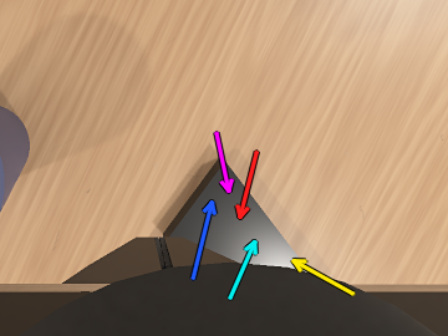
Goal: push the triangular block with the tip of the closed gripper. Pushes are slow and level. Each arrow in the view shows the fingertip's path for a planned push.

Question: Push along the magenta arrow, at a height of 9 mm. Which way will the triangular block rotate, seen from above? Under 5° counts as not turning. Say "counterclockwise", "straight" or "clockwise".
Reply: straight

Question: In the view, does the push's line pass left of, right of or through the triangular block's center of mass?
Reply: Through it

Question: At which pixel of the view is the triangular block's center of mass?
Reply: (237, 230)

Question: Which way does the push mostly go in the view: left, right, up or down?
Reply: down
